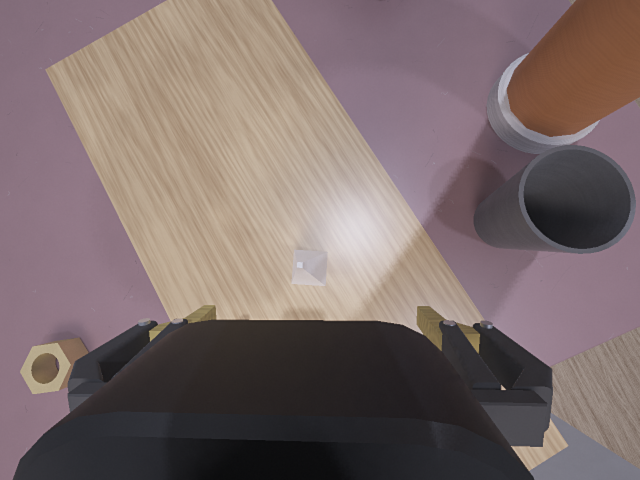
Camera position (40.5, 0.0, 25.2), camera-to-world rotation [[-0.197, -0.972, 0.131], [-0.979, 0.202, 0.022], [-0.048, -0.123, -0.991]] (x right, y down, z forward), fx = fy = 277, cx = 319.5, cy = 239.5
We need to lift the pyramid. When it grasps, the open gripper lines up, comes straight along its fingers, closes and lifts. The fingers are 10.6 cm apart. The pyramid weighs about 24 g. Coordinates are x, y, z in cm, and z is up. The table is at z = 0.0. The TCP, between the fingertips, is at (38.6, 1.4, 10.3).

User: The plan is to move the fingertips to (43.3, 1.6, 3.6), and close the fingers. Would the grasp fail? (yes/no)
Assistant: yes

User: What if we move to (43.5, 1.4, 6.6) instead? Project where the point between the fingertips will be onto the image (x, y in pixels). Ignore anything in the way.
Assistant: (304, 234)

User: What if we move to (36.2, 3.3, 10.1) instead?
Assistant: (289, 368)
